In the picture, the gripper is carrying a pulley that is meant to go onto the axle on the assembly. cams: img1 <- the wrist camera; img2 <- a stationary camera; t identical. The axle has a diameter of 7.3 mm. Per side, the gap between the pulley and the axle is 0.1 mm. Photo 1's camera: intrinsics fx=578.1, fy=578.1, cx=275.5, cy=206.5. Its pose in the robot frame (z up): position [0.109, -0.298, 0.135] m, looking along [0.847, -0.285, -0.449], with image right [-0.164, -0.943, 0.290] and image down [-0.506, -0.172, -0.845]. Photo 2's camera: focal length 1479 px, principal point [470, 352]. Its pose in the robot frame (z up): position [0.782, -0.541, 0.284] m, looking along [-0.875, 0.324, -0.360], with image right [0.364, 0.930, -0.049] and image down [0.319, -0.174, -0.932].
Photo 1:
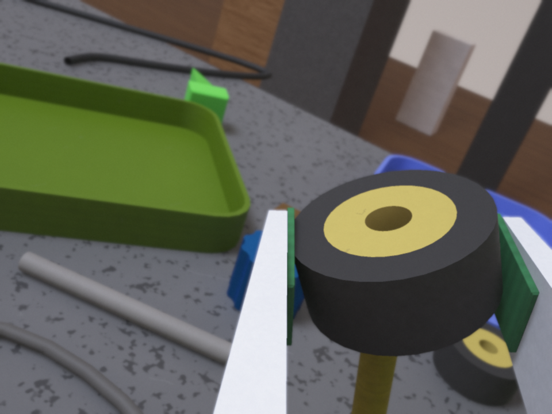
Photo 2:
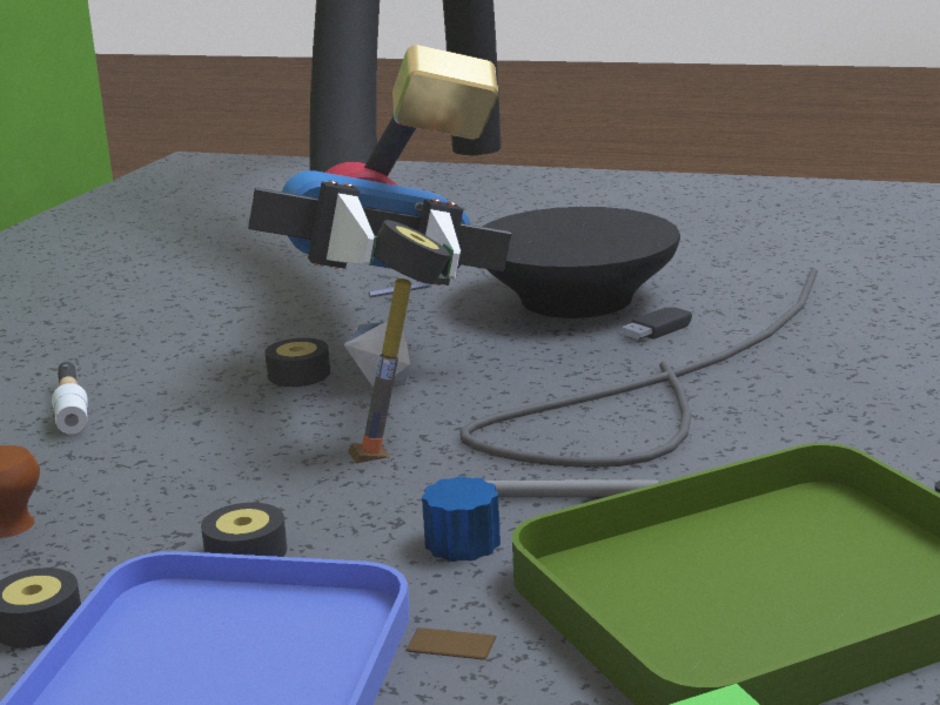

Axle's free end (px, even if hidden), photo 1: [389, 289]
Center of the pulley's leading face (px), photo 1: [401, 290]
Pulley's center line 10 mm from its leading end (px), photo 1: [392, 242]
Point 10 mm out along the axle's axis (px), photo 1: [396, 244]
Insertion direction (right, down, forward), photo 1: [-0.03, 0.87, 0.50]
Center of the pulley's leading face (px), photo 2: [402, 266]
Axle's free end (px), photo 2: [404, 280]
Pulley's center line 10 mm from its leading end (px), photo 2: [412, 247]
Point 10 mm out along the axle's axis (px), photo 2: [408, 258]
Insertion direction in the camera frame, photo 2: [-0.20, 0.94, 0.27]
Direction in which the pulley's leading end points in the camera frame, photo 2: [-0.46, 0.86, 0.21]
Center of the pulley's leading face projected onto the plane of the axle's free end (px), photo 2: [400, 276]
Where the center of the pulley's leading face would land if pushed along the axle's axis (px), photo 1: [397, 310]
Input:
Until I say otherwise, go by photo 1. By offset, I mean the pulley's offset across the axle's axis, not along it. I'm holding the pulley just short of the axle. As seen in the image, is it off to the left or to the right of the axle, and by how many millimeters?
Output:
To the right, 2.1 mm
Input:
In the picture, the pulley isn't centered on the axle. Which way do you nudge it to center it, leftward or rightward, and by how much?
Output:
Leftward, 2.1 mm
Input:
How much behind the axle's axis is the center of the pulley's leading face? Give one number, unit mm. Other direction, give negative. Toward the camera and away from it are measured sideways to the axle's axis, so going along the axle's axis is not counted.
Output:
-5.5
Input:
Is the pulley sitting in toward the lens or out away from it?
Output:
in
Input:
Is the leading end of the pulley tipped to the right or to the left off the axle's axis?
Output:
Right
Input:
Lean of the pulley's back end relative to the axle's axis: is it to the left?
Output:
Yes
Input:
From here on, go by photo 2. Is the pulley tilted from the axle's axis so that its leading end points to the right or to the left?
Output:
Left
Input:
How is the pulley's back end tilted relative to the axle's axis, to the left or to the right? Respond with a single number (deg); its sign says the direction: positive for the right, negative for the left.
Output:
16
